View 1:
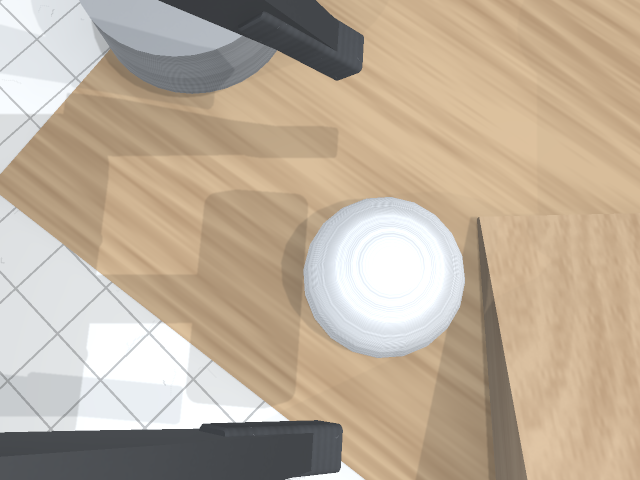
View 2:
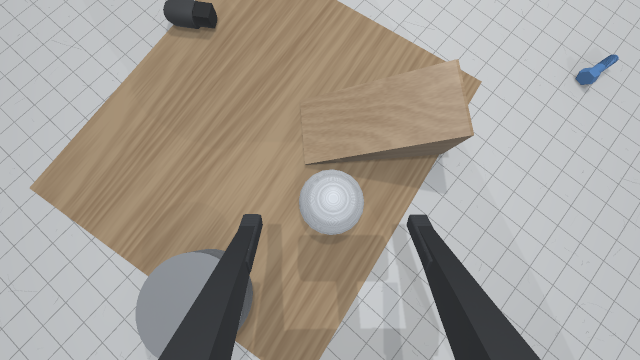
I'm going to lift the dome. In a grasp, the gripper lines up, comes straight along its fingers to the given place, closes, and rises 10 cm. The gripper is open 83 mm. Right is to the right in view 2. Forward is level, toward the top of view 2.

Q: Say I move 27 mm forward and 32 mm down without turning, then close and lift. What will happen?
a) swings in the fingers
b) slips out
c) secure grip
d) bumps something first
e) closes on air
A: b

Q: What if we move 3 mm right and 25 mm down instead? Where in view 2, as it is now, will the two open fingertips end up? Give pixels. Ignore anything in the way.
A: (274, 220) and (398, 221)

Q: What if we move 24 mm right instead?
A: (304, 219) and (449, 220)

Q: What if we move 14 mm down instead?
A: (266, 220) and (399, 220)
